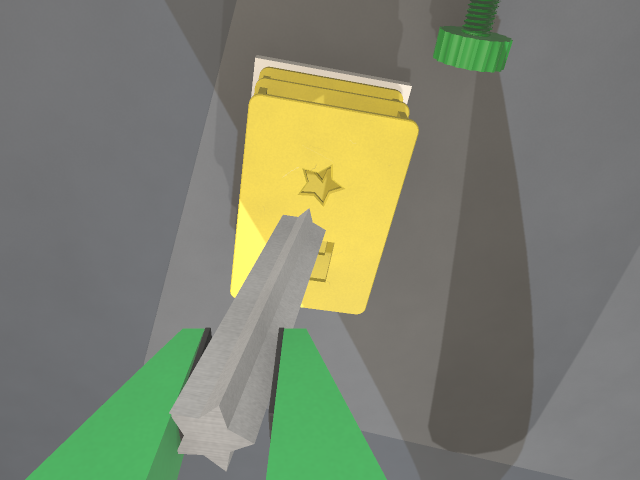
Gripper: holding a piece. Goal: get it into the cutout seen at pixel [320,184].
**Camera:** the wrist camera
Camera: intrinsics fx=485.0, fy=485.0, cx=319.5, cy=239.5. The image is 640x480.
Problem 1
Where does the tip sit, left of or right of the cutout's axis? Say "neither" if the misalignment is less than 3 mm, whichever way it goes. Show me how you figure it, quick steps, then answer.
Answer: Tip at (302, 228), cutout at (320, 184)
Gap along the axis ≈ 52.3 mm
Pushed straight in, it lands at (305, 156)
Its miss has a component of 15.3 px left
Scale that way ≈ 2.57 px/mm
Offset = 15.3 / 2.57 = 6.0 mm
Answer: Left
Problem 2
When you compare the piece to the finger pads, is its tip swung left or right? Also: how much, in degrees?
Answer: Right, 8°
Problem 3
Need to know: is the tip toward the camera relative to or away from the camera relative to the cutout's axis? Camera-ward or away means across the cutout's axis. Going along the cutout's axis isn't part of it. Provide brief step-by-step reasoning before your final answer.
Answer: Tip at (302, 228), cutout at (320, 184)
Gap along the axis ≈ 52.3 mm
Pushed straight in, it lands at (305, 156)
Its miss has a component of 27.9 px toward the camera
Scale that way ≈ 2.35 px/mm
Offset = 27.9 / 2.35 = 11.9 mm
Answer: Toward
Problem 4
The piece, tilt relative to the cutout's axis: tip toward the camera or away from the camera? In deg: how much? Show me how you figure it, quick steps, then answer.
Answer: Tip at (302, 228)
50 mm back along its center line: (257, 327)
If it were straight, that would be at (297, 356)
The difference has a component of 24.4 px toward the camera
At about 3.56 px/mm, that's 24.4 / 3.56 = 6.9 mm
Its back end leans asin(6.9 / 50) = 8° that way, so its tip points away from the camera
Answer: Away, 8°
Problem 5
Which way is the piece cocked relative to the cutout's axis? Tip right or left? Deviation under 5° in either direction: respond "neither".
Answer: Right
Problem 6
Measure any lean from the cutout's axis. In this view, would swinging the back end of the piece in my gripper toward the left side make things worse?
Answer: Yes
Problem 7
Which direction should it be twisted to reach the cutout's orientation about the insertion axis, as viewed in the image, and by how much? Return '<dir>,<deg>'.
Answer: clockwise,11
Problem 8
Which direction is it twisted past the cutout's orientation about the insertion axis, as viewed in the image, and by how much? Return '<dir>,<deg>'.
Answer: counterclockwise,11
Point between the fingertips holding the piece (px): (246, 343)
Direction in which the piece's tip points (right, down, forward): [0.14, -0.42, 0.90]
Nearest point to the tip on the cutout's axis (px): (321, 261)
